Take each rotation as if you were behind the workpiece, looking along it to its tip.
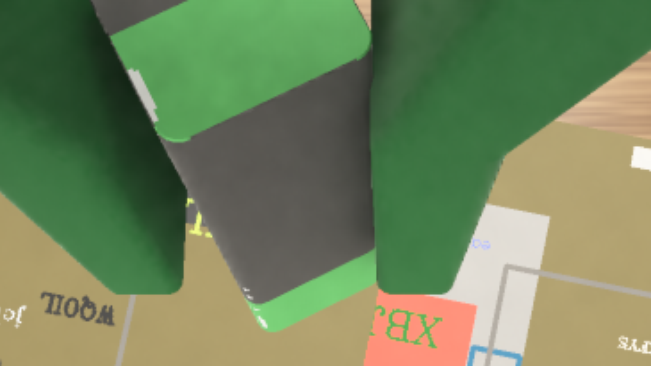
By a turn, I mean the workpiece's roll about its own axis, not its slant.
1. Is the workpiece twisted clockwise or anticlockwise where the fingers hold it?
Anticlockwise
